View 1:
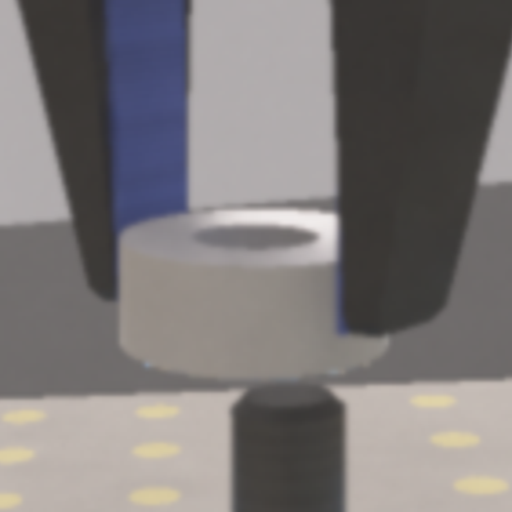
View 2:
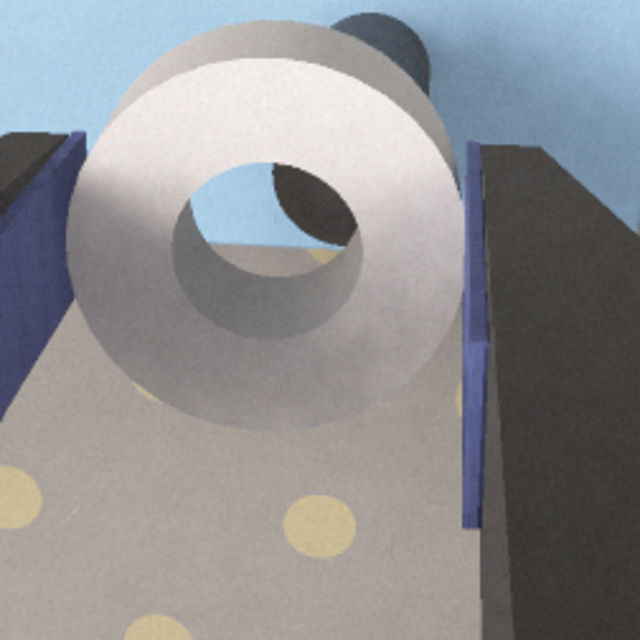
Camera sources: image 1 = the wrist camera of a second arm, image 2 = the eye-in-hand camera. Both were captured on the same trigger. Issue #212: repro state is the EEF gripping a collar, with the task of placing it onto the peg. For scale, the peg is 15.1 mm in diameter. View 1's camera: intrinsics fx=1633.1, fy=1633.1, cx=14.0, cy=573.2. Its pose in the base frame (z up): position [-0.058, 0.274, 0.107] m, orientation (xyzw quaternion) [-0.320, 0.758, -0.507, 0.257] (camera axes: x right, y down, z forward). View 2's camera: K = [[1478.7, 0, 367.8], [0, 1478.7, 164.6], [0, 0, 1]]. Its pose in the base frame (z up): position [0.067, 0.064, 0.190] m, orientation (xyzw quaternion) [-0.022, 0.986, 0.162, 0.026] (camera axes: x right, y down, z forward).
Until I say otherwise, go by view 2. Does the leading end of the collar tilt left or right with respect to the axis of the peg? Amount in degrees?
left, 3 degrees

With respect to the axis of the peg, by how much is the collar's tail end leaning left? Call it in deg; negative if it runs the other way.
-3

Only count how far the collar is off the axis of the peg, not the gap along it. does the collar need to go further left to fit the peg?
no
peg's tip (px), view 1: [287, 394]
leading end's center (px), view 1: [252, 343]
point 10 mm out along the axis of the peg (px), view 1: [287, 318]
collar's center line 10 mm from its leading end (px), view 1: [254, 267]
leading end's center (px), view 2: [277, 197]
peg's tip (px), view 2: [345, 182]
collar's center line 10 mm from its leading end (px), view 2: [270, 235]
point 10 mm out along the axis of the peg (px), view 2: [337, 217]
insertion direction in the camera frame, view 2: [0.06, -0.32, 0.95]
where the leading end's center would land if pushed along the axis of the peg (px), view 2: [284, 176]
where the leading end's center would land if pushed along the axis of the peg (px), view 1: [252, 387]

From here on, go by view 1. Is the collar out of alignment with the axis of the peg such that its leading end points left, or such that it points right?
left
